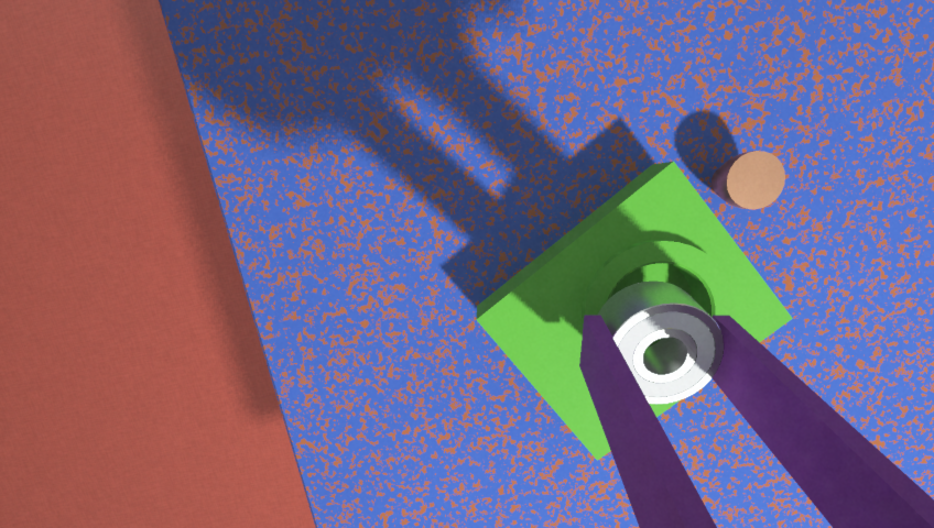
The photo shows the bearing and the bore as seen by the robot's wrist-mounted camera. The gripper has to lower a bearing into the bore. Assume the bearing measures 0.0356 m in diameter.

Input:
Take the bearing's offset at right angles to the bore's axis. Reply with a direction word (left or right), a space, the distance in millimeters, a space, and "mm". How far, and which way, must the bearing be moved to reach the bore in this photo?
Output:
right 6.2 mm

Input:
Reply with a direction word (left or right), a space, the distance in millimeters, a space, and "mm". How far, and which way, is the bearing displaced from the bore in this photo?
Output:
left 6.2 mm

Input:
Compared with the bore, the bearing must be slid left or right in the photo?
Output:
Right

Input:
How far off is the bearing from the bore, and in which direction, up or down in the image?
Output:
3.4 mm down

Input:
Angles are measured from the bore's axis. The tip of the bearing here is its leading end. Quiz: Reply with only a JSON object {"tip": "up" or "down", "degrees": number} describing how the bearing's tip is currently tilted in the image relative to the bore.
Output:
{"tip": "up", "degrees": 12}

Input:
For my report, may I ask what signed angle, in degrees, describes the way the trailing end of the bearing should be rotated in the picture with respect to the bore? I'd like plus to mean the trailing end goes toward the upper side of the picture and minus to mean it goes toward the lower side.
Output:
+12°

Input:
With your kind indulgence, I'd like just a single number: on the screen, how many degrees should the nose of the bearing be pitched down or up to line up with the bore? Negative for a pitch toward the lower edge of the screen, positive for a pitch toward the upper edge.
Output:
-12°
